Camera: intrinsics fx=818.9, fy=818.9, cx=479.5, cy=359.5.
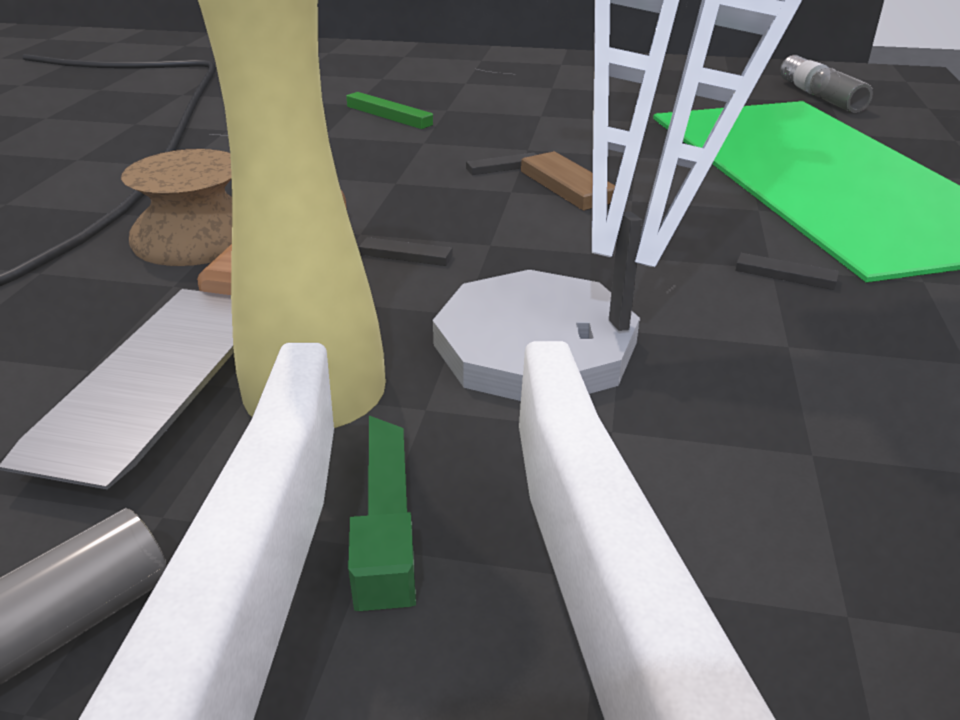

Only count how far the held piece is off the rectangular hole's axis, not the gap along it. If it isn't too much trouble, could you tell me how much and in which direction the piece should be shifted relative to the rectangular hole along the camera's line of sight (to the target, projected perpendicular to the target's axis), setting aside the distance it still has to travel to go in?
3 mm toward the camera

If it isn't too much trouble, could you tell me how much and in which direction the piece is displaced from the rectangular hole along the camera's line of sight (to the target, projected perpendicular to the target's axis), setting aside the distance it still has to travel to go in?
3 mm away from the camera

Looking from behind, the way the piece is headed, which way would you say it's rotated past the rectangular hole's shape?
Counterclockwise.

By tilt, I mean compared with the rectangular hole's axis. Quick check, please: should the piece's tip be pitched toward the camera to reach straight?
No

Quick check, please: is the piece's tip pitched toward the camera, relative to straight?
Yes

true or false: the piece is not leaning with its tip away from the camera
true

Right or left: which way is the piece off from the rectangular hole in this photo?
It's off to the right.

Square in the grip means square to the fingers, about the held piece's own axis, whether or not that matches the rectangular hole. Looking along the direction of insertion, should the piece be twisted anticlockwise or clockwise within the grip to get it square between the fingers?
clockwise

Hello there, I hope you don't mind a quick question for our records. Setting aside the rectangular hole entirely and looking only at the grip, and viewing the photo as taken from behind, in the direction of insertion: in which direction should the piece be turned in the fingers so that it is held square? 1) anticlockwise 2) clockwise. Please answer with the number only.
2
